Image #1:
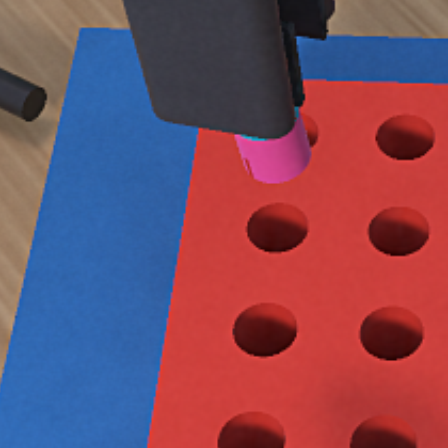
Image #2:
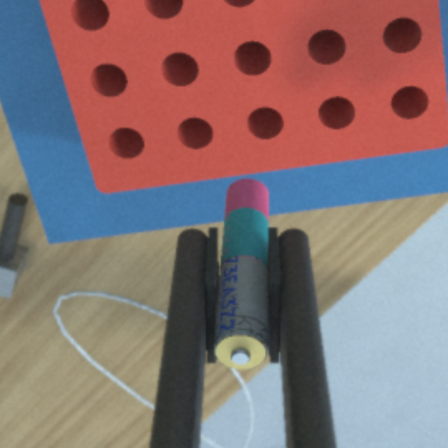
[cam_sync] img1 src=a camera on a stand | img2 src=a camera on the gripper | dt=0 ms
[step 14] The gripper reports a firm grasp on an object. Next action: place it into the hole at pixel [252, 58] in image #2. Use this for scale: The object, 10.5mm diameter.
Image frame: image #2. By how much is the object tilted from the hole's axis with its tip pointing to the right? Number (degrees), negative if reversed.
-1
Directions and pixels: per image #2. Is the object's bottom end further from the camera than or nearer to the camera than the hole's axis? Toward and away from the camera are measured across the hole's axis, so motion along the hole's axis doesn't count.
further
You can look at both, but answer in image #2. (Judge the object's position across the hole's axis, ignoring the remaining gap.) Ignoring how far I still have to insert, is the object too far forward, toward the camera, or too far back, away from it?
It's too far back.
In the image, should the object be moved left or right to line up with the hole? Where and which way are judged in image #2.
Left
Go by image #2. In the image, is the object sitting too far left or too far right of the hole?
Right
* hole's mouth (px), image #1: [391, 333]
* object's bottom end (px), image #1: [278, 158]
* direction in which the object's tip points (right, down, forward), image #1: [0.07, 0.58, 0.81]
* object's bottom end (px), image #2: [247, 194]
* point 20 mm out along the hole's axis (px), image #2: [250, 88]
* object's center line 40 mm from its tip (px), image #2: [241, 334]
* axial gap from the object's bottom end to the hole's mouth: 45.1 mm
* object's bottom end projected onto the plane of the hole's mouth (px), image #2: [252, 107]
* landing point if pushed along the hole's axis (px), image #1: [301, 317]
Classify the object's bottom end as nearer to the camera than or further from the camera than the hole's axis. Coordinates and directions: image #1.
further
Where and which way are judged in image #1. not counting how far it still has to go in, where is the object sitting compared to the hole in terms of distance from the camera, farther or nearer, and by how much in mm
farther, 5.5 mm
